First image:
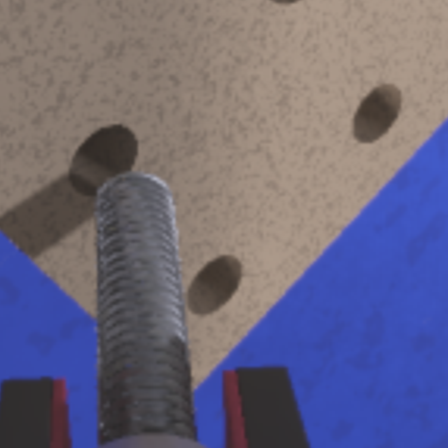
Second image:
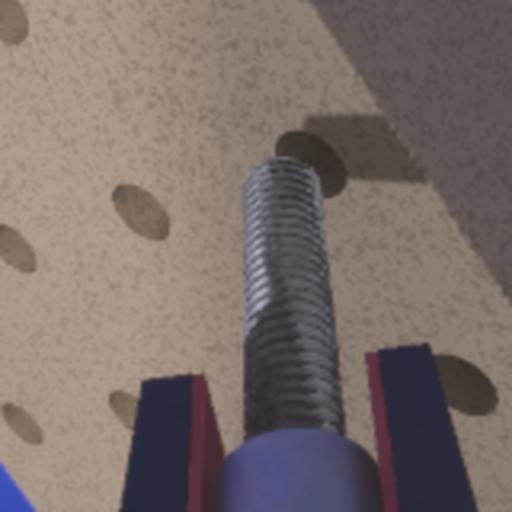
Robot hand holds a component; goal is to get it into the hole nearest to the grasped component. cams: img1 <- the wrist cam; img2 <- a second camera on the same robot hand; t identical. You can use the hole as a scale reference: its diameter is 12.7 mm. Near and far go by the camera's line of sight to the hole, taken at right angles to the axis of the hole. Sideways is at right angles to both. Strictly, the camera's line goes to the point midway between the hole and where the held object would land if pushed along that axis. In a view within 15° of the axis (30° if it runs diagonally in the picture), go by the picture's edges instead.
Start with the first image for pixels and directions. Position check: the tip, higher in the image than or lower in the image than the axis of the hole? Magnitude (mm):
1.2 mm lower

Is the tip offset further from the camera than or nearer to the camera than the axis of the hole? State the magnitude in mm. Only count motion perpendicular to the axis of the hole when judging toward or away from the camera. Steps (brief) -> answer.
The first image: tip at x=134, y=200, hole at x=104, y=160
The second image: tip at x=281, y=187, hole at x=310, y=164
Let g be the gap along the axis, d the offset away from the first image's camera, and s the offset downward in the first image
s ≈ 1.2 mm
In the first image it looks 7.3 mm out along the axis: 0.74 g + 0.68 d = 7.3
In the second image it looks 5.2 mm out along the axis: 0.76 g - 0.24 d - 0.6 s = 5.2
Solving: g = 8.3 mm, d = 1.7 mm
Answer: 1.7 mm further

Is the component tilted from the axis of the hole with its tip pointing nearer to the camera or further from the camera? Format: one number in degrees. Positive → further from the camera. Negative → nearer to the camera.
19

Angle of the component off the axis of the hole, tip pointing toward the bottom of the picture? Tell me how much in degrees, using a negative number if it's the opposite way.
-26
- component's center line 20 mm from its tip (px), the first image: x=139, y=297
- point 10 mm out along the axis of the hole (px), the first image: x=140, y=195
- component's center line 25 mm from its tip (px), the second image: x=288, y=315
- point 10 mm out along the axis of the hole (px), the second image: x=278, y=206
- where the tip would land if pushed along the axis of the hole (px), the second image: x=308, y=153
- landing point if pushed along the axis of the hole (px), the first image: x=104, y=171
